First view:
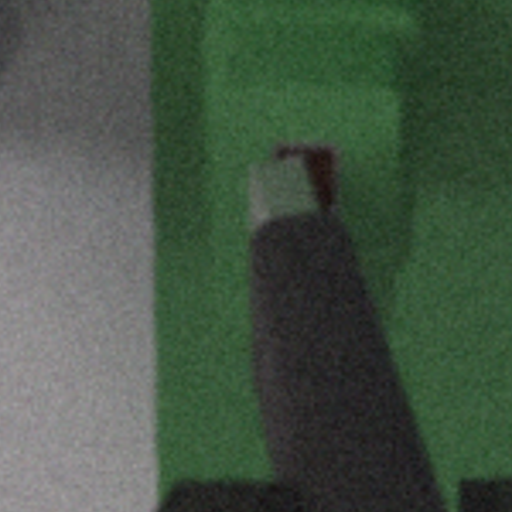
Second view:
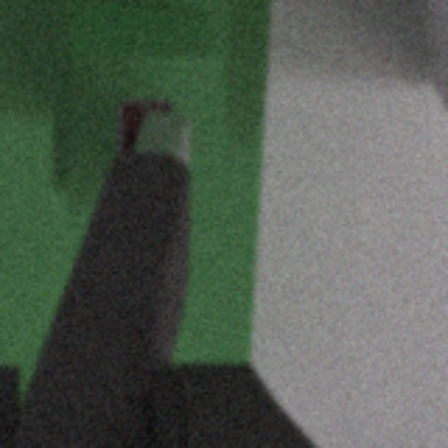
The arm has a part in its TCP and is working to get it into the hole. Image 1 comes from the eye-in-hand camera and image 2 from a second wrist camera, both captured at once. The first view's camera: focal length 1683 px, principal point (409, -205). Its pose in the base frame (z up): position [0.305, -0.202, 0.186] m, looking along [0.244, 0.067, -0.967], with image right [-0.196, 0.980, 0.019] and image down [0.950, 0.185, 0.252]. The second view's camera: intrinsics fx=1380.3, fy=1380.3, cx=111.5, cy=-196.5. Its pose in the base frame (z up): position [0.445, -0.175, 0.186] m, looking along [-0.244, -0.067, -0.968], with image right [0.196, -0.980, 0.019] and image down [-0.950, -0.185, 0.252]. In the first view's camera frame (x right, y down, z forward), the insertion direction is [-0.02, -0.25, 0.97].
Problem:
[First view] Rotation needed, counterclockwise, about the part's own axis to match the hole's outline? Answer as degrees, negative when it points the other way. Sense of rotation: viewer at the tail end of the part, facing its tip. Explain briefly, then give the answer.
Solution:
Across its tip, its midline runs from (250, 227) to (303, 221)
Matched to the hole, that would run from (250, 226) to (303, 222)
So it's rolled about 1° counterclockwise
Answer: -1
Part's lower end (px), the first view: (276, 224)
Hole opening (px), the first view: (305, 213)
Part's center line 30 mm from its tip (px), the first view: (340, 449)
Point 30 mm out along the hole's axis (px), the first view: (286, 431)
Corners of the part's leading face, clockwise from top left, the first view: (248, 162), (302, 157), (304, 284), (251, 290)
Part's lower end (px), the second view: (168, 165)
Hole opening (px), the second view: (145, 158)
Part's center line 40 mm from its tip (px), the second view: (93, 420)
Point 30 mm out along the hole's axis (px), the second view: (160, 339)
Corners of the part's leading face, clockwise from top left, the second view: (147, 109), (190, 113), (188, 219), (145, 215)
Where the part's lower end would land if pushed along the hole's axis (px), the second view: (167, 157)
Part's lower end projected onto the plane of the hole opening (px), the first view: (278, 214)
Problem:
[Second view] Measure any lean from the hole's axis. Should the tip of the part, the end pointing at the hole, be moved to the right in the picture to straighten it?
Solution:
No
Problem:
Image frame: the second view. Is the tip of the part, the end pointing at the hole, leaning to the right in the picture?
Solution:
Yes
